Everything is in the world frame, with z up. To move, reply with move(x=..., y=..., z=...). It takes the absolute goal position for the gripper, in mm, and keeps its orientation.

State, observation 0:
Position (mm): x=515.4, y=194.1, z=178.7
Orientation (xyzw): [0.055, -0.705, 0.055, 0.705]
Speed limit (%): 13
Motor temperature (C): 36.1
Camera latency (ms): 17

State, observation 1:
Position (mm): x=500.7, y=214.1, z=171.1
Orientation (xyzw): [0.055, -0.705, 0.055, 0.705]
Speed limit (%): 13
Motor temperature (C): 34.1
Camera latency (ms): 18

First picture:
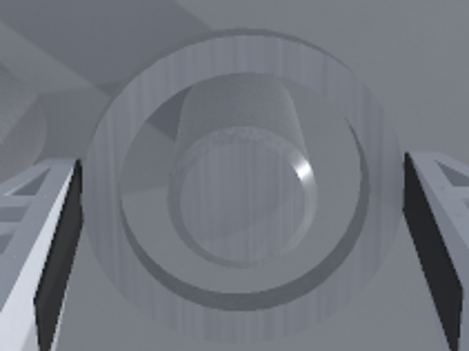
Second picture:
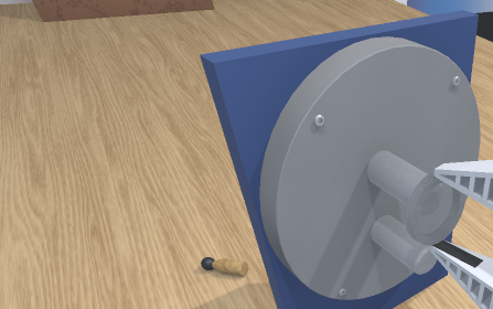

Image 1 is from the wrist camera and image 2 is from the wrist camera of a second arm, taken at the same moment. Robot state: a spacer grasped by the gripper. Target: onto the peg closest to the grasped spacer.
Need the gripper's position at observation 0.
x=515.4, y=194.1, z=178.7
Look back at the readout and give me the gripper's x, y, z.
x=500.7, y=214.1, z=171.1
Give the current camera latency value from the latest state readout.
18 ms
